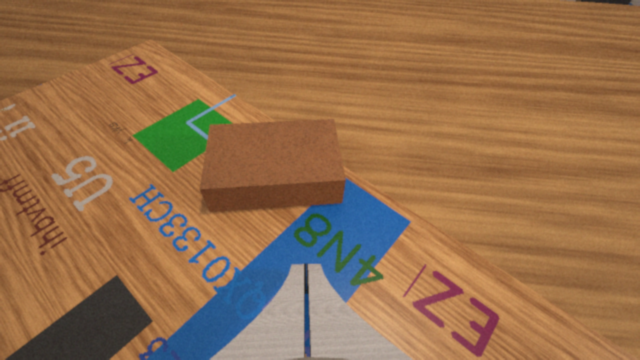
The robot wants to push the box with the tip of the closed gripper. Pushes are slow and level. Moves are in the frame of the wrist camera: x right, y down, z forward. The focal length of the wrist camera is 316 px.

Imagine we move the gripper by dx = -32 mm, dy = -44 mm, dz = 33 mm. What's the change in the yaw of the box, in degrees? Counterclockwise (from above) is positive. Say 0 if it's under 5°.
-18

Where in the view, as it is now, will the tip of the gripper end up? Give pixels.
(253, 175)

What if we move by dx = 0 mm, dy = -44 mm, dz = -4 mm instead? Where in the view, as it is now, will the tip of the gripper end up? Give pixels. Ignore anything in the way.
(305, 173)
